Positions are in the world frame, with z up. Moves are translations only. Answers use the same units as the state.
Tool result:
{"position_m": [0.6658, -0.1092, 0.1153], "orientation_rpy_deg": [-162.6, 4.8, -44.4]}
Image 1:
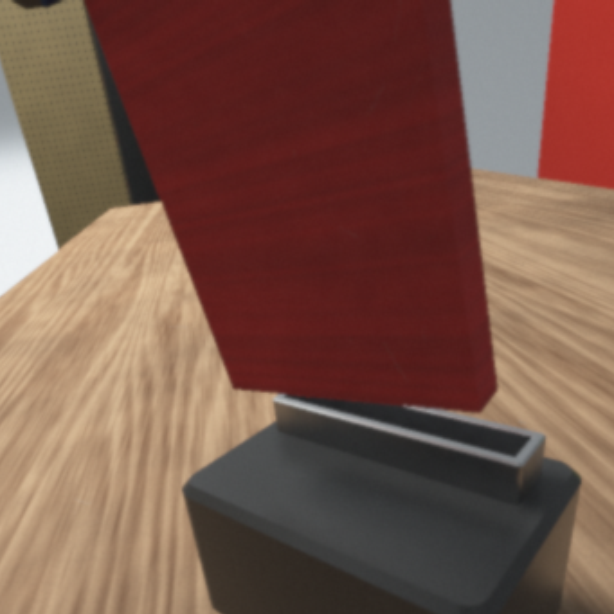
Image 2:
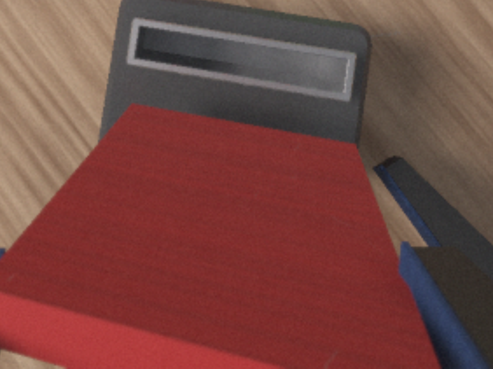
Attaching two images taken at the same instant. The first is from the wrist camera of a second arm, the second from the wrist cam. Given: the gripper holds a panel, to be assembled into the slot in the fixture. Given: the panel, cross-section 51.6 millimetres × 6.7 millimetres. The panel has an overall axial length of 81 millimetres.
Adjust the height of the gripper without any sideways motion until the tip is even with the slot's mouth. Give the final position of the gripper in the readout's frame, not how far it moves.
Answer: [0.6658, -0.1092, 0.1026]
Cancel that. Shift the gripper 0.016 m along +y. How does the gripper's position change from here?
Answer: [0.0000, 0.0160, 0.0000]
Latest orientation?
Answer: [-162.6, 4.8, -44.4]
